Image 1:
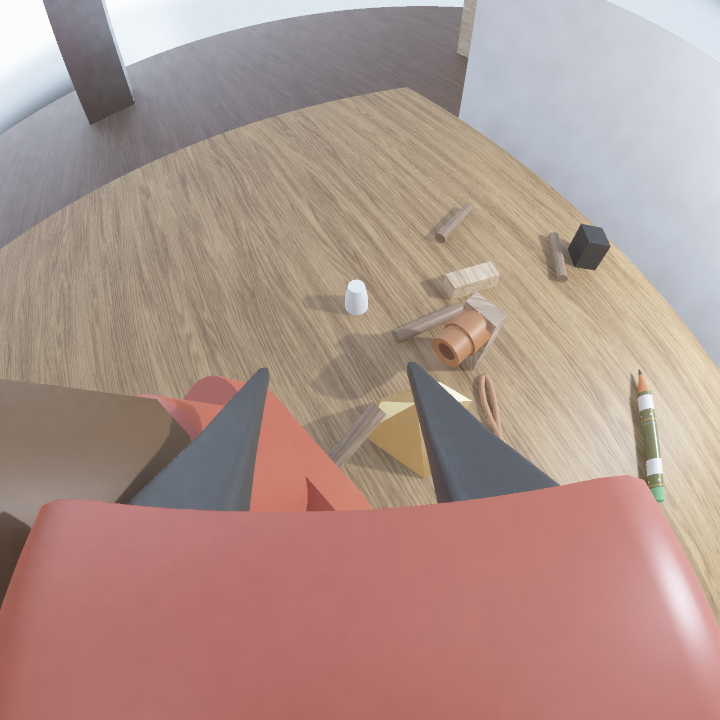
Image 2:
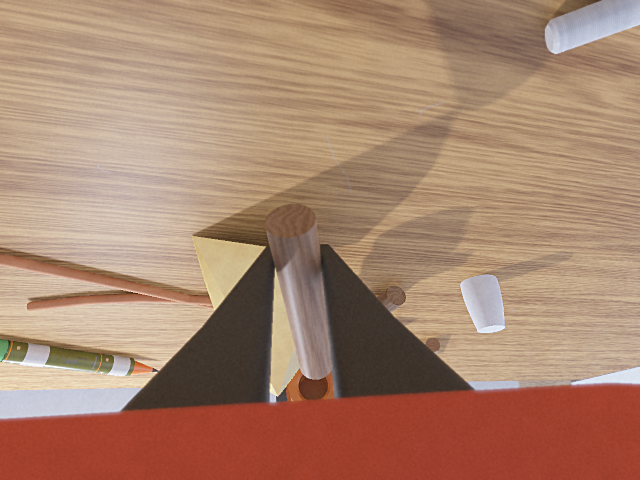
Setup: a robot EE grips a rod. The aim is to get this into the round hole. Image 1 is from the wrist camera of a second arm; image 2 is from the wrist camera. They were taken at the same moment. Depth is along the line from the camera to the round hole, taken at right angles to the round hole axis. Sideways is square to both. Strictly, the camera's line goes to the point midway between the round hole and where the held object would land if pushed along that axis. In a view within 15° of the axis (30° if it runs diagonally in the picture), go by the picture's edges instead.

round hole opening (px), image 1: (445, 352)
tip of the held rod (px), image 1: (379, 408)
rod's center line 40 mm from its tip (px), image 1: (341, 453)
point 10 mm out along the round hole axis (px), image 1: (436, 360)
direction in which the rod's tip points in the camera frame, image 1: [0.65, -0.76, 0.08]
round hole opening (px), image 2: (313, 385)
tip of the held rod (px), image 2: (316, 363)
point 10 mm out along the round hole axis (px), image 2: (313, 381)
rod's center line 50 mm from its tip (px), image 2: (300, 278)
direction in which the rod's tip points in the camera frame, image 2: [0.08, 0.71, 0.70]
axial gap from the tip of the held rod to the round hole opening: 67.5 mm
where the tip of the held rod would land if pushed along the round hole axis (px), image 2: (314, 391)
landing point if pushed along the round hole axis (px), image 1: (445, 350)
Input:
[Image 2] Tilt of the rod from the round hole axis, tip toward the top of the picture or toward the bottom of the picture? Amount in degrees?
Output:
down, 16 degrees
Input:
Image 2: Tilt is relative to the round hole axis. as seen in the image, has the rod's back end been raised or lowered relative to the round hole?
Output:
it's been raised.
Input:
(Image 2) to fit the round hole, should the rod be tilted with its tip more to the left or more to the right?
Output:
left
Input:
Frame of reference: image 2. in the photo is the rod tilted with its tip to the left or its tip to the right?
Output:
right
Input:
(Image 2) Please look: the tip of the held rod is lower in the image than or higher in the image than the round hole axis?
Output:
lower
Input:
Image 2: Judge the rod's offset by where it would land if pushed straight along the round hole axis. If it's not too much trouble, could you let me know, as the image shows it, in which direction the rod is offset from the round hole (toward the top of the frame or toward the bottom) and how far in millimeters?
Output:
Toward the bottom of the frame, 3.1 mm
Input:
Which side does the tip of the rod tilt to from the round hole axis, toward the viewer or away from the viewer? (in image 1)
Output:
toward
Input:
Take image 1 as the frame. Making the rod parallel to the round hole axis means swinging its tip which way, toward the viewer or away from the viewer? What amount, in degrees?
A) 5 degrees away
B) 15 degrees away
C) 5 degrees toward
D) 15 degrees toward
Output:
B
